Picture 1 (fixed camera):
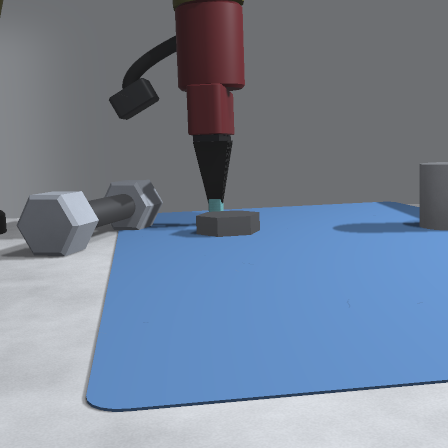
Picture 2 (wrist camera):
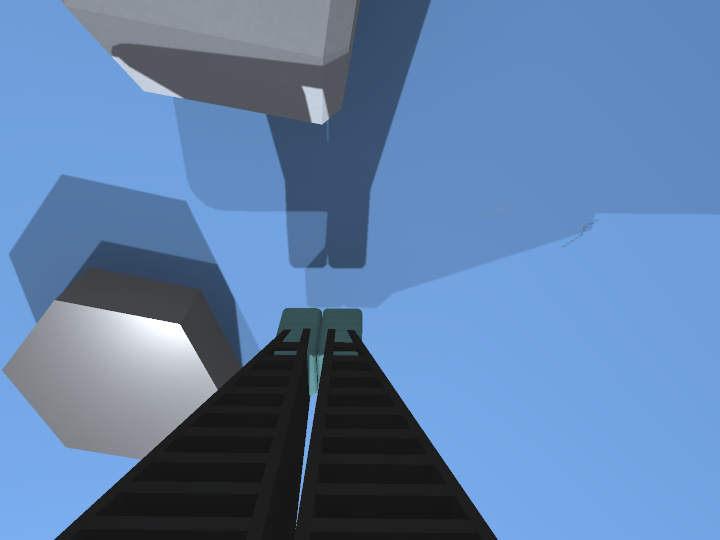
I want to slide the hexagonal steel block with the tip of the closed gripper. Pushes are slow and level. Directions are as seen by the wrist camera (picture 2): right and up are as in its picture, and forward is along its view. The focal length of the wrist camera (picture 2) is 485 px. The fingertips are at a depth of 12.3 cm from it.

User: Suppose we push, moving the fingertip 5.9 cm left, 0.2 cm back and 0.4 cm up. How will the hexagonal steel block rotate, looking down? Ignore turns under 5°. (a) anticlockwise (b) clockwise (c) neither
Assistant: a
